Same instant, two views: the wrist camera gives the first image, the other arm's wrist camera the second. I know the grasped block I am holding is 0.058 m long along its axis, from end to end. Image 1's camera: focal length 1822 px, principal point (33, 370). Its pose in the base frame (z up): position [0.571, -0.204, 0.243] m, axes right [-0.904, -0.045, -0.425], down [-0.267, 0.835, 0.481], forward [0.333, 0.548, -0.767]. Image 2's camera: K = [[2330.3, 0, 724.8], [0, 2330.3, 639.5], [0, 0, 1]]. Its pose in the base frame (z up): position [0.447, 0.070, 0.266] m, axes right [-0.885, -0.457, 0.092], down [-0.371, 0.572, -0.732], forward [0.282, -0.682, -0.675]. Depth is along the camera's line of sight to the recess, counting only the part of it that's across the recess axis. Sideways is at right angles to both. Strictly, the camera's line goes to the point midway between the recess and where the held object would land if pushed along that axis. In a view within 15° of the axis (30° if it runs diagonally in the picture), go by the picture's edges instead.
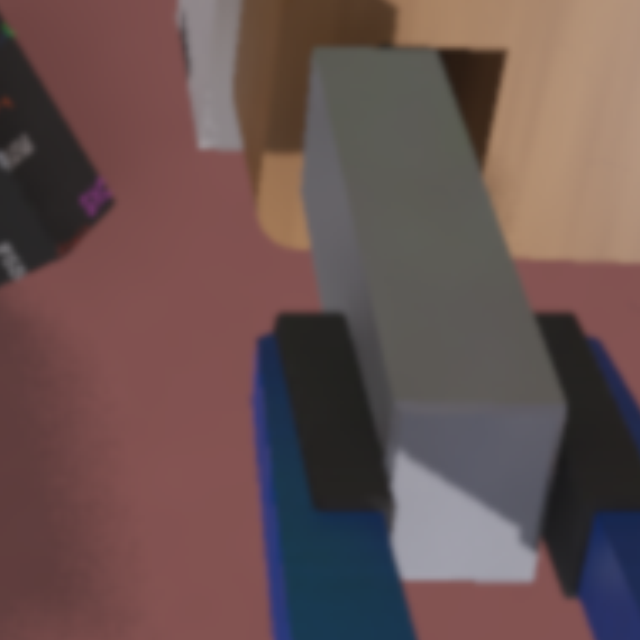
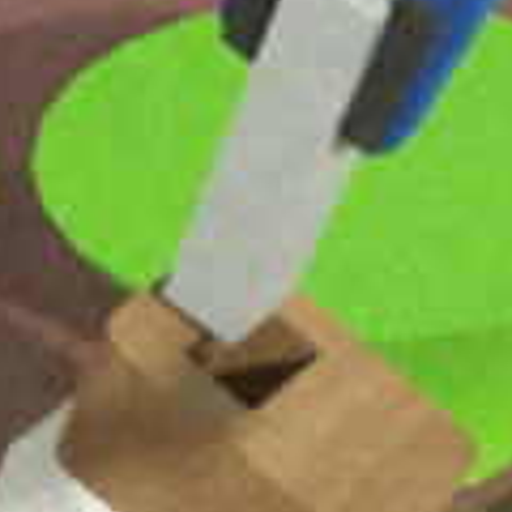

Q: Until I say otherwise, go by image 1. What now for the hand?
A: Turn the grasped block 2.6 deg clockwise, as seen from its rear end. Shift the grasped block 5.4 mm right and 4.8 mm away from the camera. Then slide it straight in.
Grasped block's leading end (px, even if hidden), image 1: (365, 119)
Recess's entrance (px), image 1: (430, 123)
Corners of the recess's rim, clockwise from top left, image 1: (379, 44), (508, 49), (478, 199), (355, 194)
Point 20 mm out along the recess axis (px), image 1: (472, 225)
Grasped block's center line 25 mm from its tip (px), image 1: (400, 251)
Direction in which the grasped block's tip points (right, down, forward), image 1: [0.04, -0.55, 0.84]
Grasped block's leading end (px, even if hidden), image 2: (229, 294)
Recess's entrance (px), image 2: (253, 352)
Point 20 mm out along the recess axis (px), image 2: (304, 257)
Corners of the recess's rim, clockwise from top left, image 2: (181, 351), (254, 294), (323, 353), (253, 413)
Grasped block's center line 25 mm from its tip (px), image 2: (285, 164)
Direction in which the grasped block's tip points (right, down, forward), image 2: [-0.43, 0.53, 0.73]
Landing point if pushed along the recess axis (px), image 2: (221, 311)
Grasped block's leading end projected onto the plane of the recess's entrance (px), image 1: (359, 103)
